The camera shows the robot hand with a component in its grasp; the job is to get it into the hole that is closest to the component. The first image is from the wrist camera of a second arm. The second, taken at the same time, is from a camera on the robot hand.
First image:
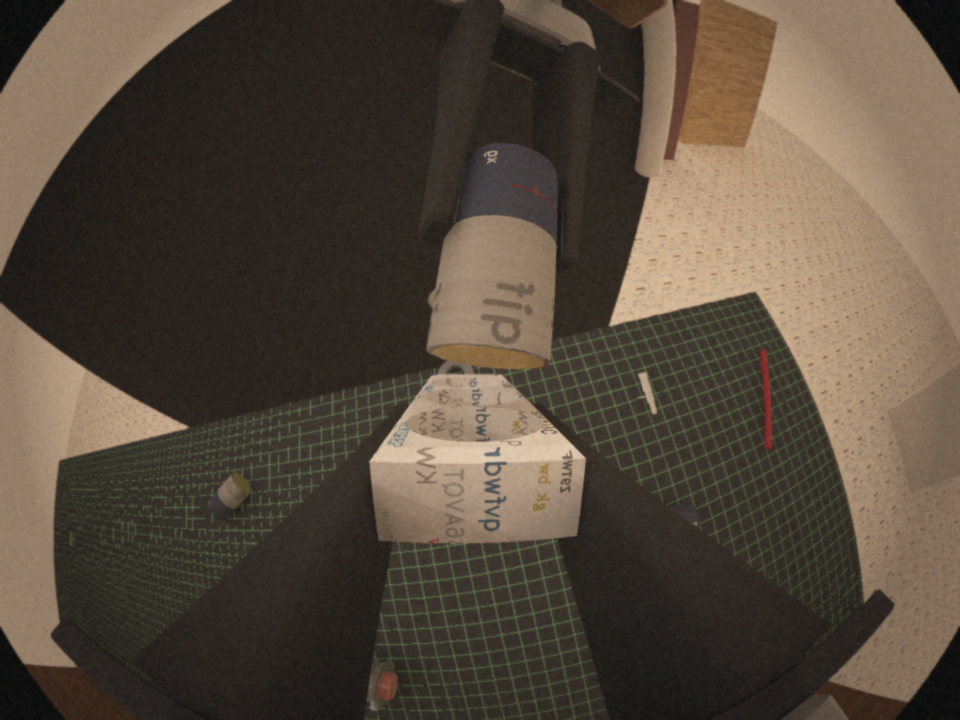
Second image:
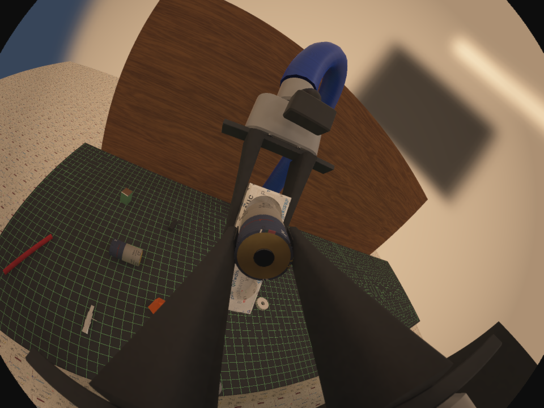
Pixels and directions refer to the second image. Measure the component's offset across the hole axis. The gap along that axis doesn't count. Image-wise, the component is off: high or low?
Low

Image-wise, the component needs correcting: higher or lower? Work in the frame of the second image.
Higher

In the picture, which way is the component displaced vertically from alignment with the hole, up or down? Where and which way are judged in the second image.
Down

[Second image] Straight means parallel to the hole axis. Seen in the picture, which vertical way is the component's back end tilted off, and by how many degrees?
Down, 10°

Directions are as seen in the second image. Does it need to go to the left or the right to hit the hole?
right

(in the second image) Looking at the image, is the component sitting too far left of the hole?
Yes

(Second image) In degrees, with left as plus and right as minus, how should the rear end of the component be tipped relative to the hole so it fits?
-11°
